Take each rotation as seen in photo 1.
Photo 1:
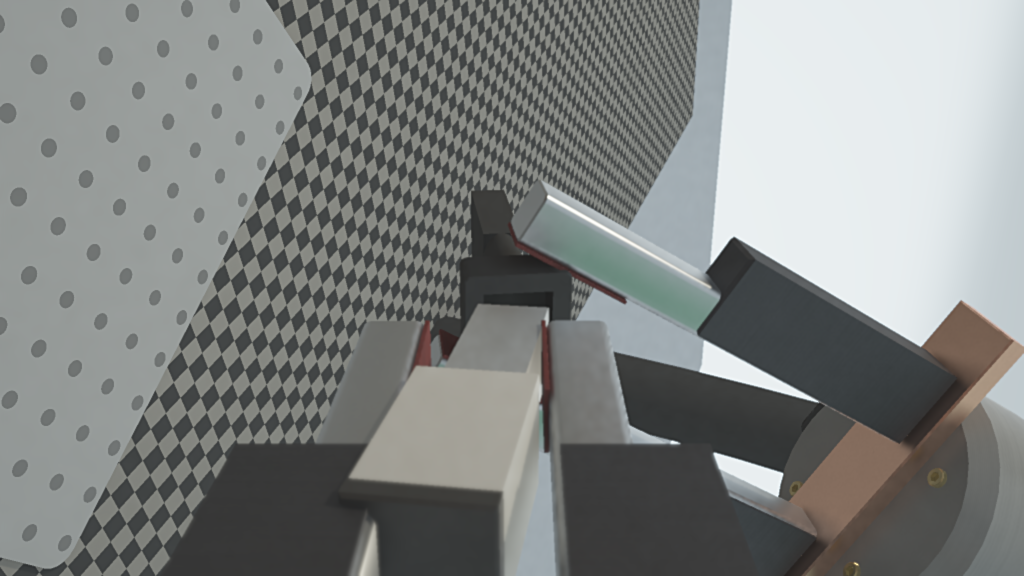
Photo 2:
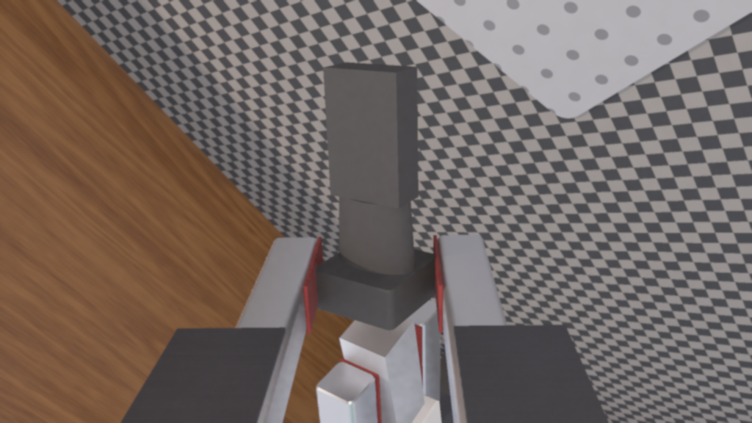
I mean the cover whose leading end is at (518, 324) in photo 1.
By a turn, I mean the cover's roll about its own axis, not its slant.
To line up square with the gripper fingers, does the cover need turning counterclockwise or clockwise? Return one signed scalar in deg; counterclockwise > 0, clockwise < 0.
-31
